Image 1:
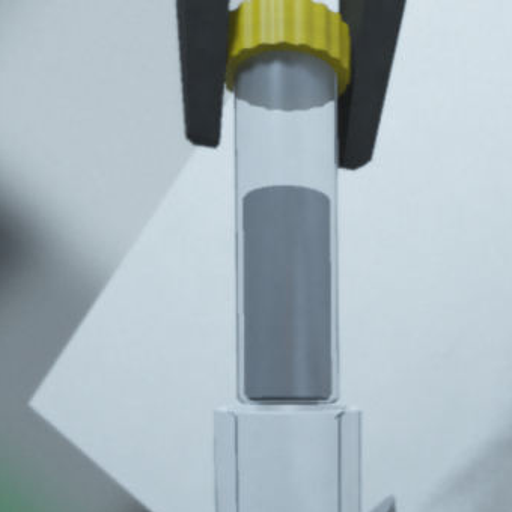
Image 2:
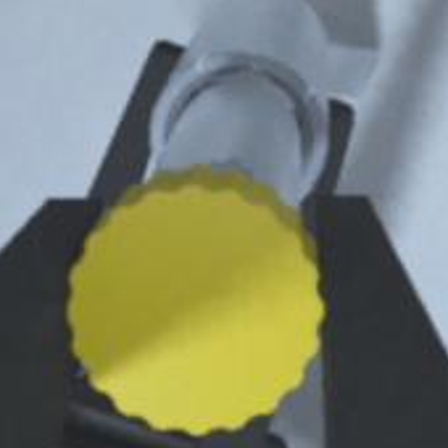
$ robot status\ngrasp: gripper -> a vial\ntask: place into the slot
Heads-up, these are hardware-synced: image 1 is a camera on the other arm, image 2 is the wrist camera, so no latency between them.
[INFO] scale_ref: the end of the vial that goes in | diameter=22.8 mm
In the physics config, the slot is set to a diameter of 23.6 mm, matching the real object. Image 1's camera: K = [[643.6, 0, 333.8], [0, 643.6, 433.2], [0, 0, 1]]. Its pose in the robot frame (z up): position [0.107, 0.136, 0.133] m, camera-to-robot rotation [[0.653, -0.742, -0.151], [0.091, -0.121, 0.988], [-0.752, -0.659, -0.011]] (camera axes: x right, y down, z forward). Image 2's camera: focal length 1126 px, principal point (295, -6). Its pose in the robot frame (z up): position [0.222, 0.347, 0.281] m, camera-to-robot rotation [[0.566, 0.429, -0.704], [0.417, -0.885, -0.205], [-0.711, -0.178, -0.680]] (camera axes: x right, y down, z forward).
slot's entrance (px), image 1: (288, 407)
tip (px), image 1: (288, 403)
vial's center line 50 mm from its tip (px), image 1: (286, 177)
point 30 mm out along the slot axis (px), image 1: (287, 270)
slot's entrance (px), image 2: (238, 139)
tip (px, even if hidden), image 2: (238, 142)
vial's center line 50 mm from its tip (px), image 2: (216, 225)
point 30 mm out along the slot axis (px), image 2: (223, 197)
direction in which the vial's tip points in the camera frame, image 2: [0.01, -0.10, 0.99]
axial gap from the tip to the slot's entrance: 1 mm
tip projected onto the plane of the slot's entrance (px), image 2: (238, 140)
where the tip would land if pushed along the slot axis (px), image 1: (288, 407)

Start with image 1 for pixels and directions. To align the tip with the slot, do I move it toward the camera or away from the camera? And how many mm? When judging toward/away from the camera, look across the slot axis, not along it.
0 mm

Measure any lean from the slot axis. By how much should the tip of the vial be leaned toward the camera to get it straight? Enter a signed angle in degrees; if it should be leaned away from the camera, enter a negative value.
-5°

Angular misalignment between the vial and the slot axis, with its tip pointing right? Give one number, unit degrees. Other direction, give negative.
0
